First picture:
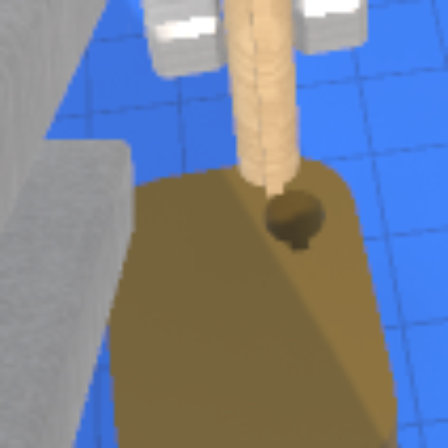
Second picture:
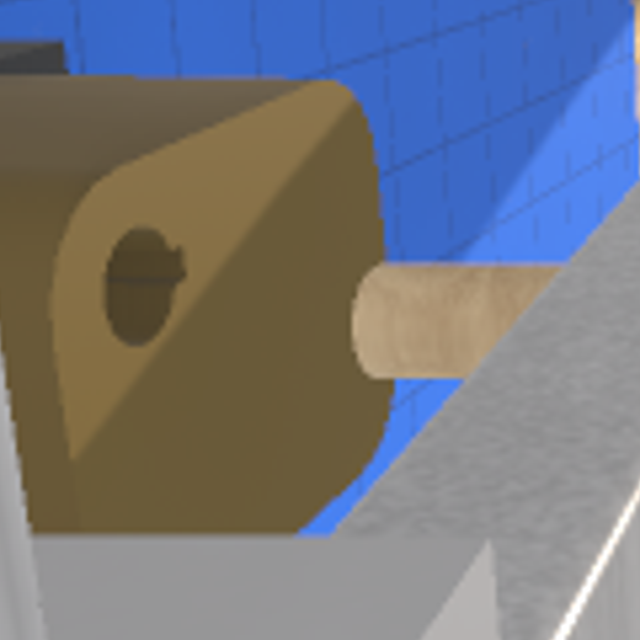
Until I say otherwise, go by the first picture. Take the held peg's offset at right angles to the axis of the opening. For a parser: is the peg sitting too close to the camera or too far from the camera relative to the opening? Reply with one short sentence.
It is too close to the camera.
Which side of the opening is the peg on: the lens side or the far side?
the lens side
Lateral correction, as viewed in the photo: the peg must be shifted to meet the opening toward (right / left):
Right
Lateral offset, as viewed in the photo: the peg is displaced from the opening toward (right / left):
Left
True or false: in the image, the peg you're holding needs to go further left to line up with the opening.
False
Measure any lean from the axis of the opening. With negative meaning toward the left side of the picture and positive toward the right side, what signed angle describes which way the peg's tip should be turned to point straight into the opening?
+2°
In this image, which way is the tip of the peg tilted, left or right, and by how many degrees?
Left, 2 degrees
